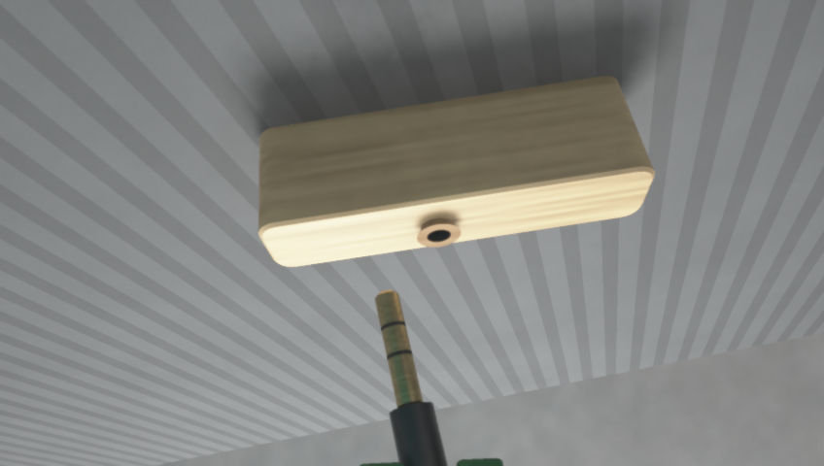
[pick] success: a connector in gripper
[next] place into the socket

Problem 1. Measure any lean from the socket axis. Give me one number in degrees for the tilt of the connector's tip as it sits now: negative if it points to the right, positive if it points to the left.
+5°
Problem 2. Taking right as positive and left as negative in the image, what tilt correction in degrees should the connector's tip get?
5°
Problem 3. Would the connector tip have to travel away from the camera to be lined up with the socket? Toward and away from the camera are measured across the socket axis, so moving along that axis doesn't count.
Yes
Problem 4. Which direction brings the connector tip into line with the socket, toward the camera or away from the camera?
Away
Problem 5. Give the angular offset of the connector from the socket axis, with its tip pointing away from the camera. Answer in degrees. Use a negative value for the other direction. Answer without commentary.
-3
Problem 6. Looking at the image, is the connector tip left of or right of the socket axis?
Left
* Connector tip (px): x=386, y=293
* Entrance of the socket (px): x=438, y=235
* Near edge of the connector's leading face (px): x=385, y=290
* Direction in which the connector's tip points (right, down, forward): [-0.22, -0.86, 0.46]
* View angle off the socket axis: 60 degrees
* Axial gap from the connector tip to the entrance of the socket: 16.3 mm
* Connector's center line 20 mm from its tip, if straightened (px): x=394, y=368
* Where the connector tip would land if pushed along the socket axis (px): x=380, y=239
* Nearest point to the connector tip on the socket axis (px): x=447, y=289
